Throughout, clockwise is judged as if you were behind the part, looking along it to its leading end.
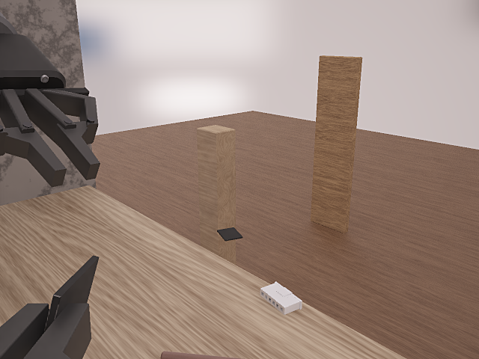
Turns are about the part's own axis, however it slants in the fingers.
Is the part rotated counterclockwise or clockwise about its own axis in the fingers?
clockwise
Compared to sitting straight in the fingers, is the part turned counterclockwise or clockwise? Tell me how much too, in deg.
clockwise, 17.1°
